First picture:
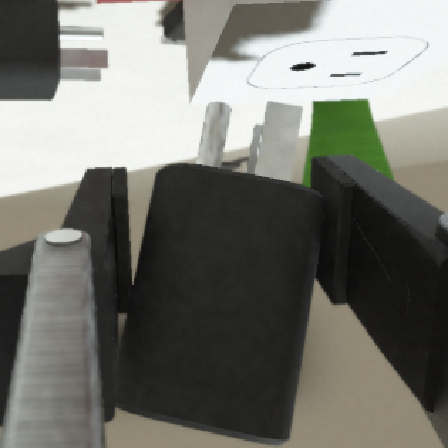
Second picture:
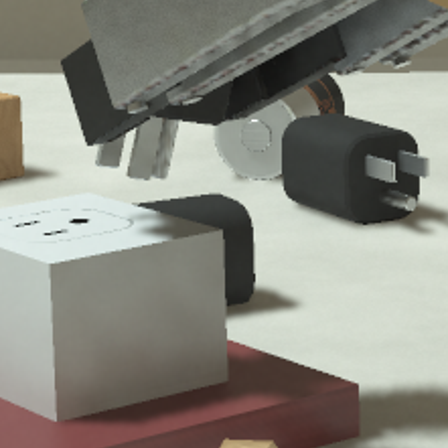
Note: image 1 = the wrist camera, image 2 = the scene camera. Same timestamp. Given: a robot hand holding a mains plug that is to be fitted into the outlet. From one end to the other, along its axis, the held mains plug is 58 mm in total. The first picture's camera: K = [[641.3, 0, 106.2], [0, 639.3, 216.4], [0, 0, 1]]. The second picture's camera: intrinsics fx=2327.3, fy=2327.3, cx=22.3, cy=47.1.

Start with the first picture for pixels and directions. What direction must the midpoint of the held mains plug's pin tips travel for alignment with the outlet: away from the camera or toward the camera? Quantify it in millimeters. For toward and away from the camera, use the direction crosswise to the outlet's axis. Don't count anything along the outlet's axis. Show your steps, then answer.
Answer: The first picture: leading end at (250,110), outlet at (331,65)
The second picture: leading end at (138,175), outlet at (58,224)
Let g be the gap along the axis, d the offset away from the first picture's camera, and s the offset to the right in the first picture
s ≈ -15.9 mm
In the first picture it looks 6.1 mm out along the axis: 0.95 g + 0.3 d + 0.02 s = 6.1
In the second picture it looks 19.8 mm across the axis (right is positive): -0.76 d - 0.65 s = 19.8
Solving: g = 10.7 mm, d = -12.5 mm
Final answer: 12.5 mm away

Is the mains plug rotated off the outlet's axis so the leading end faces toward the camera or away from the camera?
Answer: away

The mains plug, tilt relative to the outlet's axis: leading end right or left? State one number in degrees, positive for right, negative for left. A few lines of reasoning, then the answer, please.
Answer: Leading end at (250,110)
50 mm back along its center line: (201,373)
If it were straight, that would be at (268,377)
The difference has a component of 62.1 px left
At about 5.64 px/mm, that's 62.1 / 5.64 = 11.0 mm
Its back end leans asin(11.0 / 50) = 13° that way, so its leading end points right
Final answer: 13
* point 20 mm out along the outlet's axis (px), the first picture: (339,162)
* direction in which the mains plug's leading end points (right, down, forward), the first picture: [0.21, -0.96, 0.17]
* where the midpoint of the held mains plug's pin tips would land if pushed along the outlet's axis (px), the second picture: (140,217)
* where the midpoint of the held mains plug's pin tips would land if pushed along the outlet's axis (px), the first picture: (246,57)
